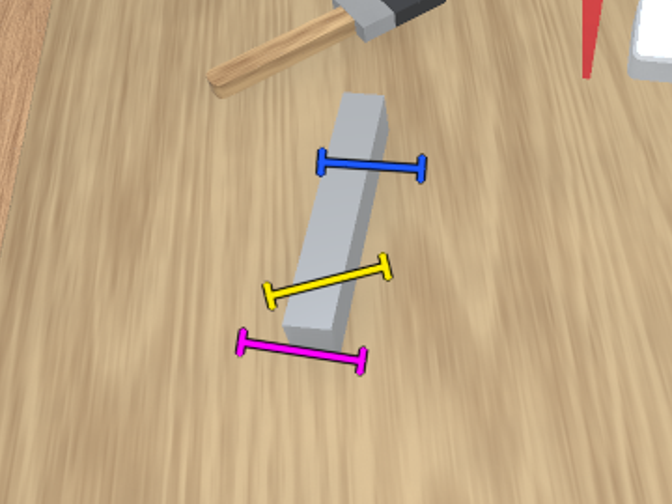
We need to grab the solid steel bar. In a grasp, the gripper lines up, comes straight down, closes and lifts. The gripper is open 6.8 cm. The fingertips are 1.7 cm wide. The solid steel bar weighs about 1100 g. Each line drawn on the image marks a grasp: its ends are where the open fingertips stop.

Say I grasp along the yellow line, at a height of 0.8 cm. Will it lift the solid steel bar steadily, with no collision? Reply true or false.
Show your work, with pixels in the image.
Open fingertips: (269, 296) and (385, 266)
Way in: clear.
The fingers overlap it by 2.3 cm from their tips.
Width at the pads: 3.8 cm
Once gripped, the pads press on it about 20° from head-on.
Weight: about 1100 g
Center of mass: (341, 216), 4.0 cm horizontally from the middle of where it's gripped
That's more twist than the pads can resist.
Answer: false
